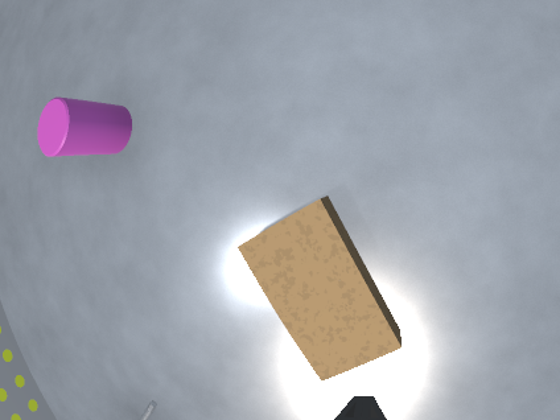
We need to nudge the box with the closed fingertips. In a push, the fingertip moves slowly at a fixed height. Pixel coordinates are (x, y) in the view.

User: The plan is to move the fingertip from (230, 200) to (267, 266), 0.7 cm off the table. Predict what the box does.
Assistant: It slides, and turns counterclockwise by about 15° (seen from above).
